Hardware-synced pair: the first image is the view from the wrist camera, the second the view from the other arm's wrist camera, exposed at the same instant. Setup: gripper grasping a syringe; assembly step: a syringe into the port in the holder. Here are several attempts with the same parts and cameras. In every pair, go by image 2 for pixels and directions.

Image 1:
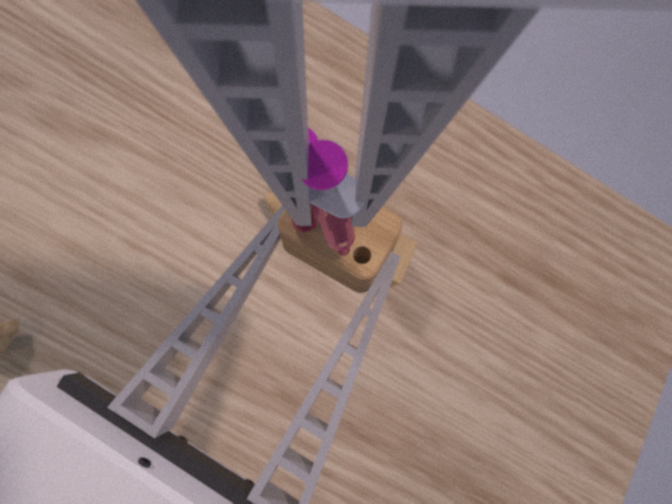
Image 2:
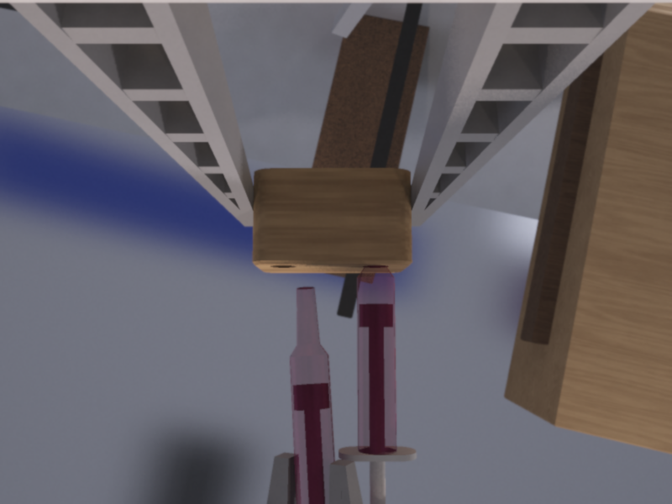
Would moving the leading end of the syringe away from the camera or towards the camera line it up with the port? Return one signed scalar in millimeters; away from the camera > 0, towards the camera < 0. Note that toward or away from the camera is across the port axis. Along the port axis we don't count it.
+3.6
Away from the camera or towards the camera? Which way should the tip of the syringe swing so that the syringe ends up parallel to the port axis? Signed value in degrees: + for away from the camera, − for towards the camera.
-5
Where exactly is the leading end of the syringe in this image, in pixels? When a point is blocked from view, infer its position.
(305, 288)
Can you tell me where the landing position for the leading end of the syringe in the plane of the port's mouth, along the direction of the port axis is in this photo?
(305, 265)
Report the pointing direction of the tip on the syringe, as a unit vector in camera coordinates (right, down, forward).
[-0.06, -0.98, 0.20]

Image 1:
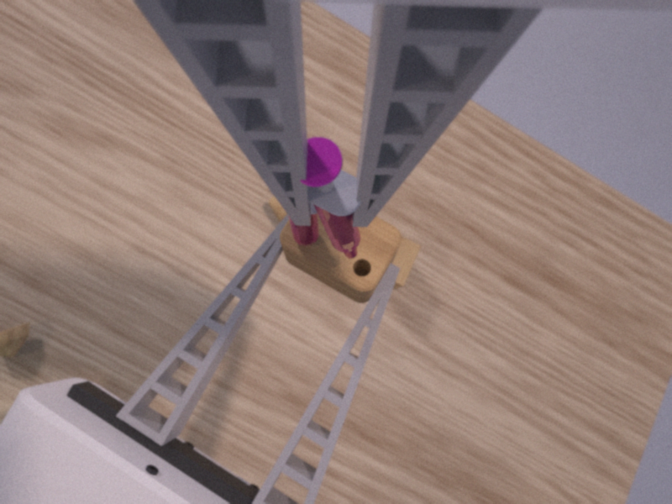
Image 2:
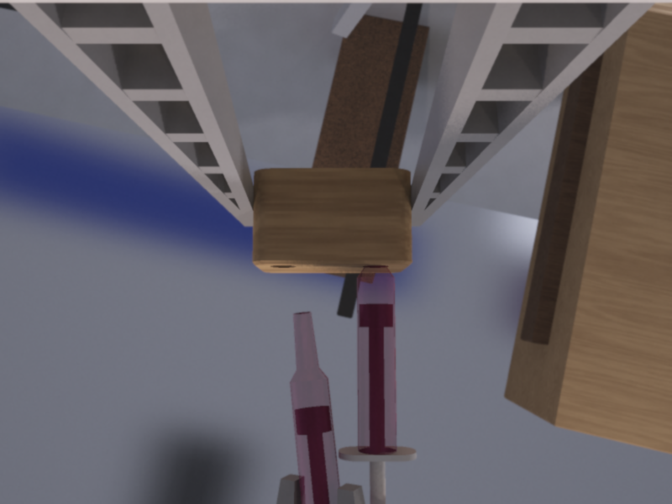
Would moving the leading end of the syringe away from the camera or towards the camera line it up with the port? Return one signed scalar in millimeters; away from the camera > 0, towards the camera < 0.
+0.4
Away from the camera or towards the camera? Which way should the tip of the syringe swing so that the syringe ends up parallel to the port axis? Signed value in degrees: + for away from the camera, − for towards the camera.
-4
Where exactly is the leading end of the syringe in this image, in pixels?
(302, 313)
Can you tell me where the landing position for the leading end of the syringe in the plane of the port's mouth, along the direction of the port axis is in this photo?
(302, 266)
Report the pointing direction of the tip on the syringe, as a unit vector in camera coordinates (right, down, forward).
[-0.11, -0.98, 0.18]

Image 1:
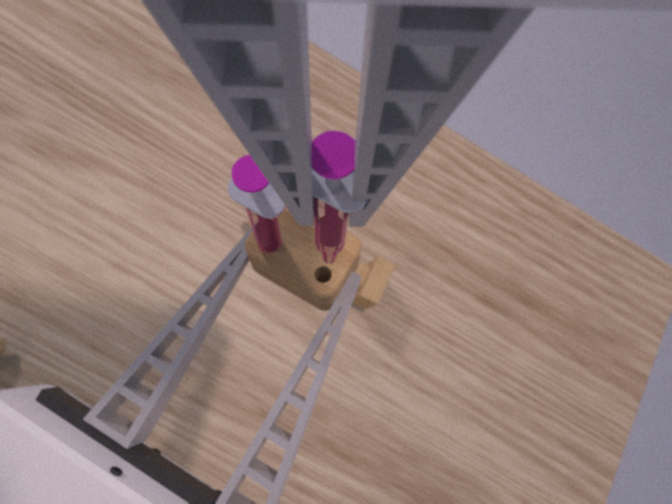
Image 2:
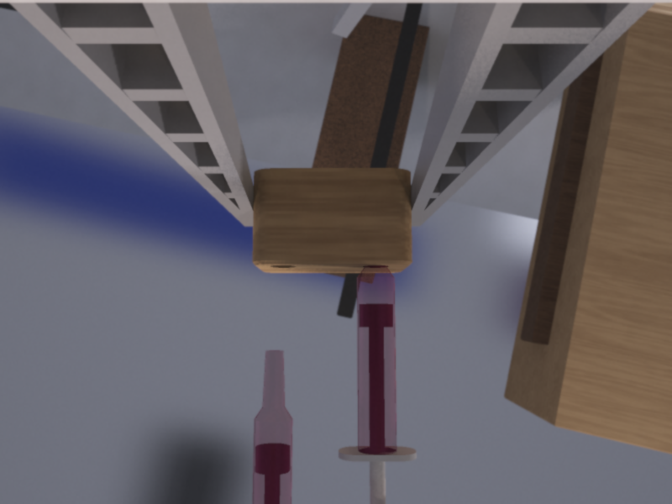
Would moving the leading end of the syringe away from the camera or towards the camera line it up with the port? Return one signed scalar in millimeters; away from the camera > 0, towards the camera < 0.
-1.1
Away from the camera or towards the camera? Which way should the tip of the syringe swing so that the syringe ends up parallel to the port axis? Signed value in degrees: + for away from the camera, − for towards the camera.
0
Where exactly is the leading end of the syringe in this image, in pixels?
(274, 350)
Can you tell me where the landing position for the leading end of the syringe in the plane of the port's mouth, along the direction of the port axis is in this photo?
(275, 266)
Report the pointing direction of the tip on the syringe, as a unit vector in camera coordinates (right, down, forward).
[0.01, -0.99, 0.12]

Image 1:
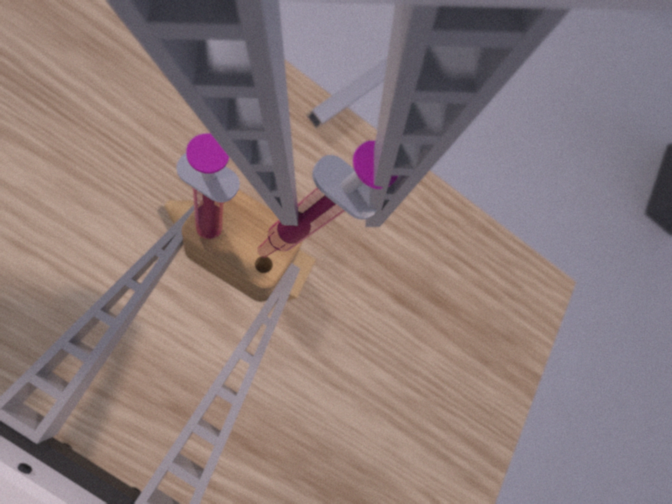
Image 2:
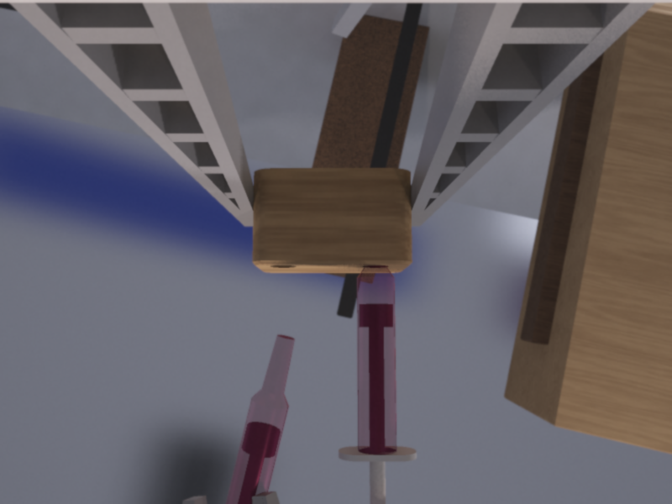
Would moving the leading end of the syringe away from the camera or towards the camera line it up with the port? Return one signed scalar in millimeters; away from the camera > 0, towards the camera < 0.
+1.3
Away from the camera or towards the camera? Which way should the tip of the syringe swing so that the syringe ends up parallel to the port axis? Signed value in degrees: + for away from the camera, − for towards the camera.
+8
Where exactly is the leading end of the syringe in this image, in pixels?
(286, 337)
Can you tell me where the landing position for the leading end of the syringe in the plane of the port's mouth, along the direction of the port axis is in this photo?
(286, 266)
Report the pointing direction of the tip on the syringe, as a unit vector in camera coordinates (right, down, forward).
[0.24, -0.97, 0.00]
